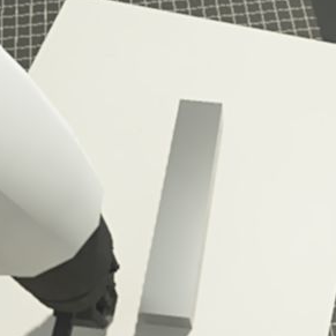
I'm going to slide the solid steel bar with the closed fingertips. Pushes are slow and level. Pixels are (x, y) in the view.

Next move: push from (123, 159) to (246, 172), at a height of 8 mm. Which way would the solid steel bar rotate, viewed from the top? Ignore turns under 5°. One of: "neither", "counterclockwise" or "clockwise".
clockwise
